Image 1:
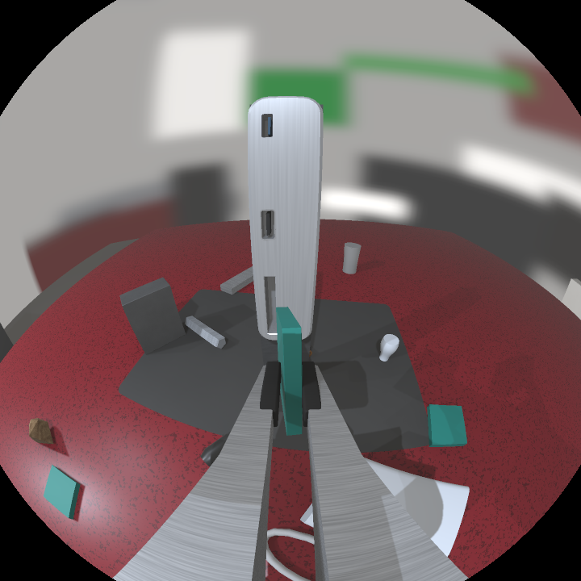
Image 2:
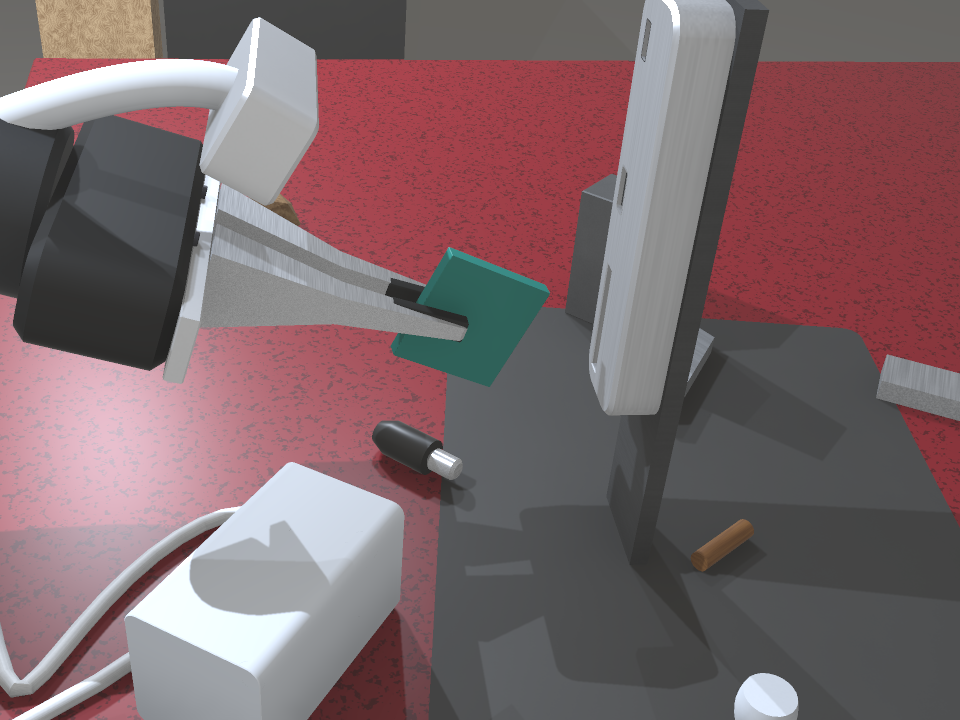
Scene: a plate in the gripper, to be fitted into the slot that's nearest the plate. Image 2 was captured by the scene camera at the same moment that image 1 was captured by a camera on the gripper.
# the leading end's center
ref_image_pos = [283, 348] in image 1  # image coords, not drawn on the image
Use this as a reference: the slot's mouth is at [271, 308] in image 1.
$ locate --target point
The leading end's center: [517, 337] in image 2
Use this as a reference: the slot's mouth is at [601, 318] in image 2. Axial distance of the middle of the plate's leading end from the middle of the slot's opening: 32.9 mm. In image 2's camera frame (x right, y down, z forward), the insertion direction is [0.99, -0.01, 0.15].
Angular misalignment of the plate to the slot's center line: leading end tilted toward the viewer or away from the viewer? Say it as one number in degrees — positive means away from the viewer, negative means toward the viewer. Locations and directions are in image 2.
20
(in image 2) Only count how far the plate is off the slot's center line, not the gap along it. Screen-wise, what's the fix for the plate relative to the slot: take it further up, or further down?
Take it further up on the screen.
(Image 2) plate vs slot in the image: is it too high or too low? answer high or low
low
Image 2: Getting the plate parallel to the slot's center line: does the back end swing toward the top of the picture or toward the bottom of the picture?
down
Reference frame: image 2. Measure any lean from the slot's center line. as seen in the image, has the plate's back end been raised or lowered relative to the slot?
it's been raised.
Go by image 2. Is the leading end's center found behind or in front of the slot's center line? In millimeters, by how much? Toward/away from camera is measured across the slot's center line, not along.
6 mm in front
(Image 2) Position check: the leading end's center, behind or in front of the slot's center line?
in front
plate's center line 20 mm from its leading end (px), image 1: [287, 364]
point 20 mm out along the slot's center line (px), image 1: [268, 328]
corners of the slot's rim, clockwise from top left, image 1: [264, 277], [275, 277], [277, 333], [267, 333]
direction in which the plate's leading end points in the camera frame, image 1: [-0.11, -0.08, 0.99]
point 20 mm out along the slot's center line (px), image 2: [548, 319]
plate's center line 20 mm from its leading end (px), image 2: [471, 320]
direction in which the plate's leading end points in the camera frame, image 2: [0.84, 0.29, 0.46]
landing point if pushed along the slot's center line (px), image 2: [605, 336]
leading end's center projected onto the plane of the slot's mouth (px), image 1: [284, 311]
